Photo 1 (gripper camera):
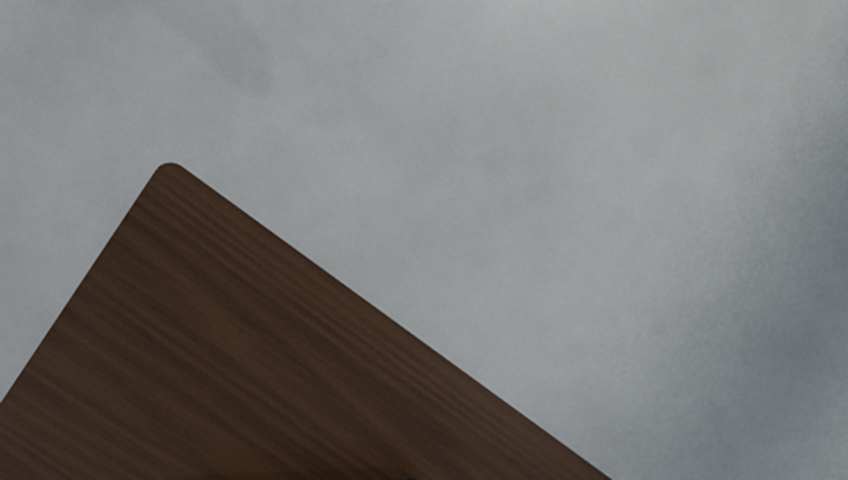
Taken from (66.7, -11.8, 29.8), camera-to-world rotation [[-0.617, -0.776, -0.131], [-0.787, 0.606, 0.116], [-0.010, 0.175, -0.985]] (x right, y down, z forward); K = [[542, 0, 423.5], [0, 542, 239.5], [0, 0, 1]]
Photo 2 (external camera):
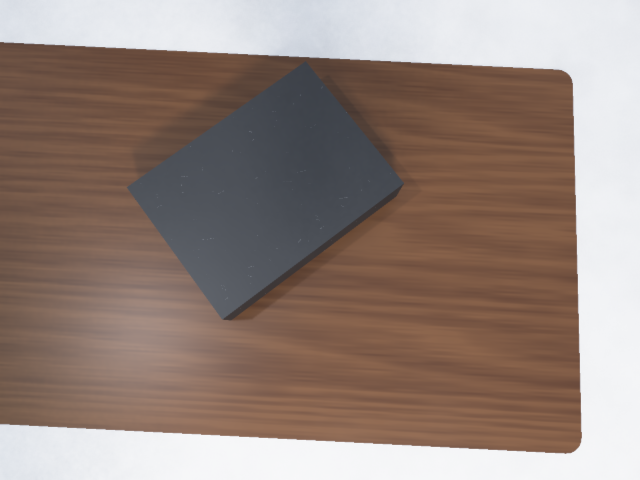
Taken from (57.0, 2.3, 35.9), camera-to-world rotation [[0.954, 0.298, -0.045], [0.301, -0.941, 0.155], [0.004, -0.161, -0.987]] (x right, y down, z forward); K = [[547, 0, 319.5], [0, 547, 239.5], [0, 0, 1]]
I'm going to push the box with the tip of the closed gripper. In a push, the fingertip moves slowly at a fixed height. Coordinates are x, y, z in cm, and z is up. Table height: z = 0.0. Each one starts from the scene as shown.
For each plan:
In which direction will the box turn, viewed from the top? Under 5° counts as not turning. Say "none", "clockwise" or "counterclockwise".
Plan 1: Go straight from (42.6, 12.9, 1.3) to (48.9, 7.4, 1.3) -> counterclockwise
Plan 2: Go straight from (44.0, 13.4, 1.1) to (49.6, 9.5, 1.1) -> counterclockwise
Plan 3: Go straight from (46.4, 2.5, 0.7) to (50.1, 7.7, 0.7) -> none
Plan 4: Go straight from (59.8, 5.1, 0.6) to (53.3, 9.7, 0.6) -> counterclockwise
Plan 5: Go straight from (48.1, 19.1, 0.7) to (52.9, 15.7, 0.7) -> clockwise
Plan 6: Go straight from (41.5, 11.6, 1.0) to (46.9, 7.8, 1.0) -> counterclockwise
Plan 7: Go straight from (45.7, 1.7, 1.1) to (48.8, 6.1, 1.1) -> none
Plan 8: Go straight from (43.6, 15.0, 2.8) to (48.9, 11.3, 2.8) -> none
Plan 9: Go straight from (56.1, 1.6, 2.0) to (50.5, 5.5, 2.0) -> clockwise
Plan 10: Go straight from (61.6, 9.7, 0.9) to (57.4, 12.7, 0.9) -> counterclockwise
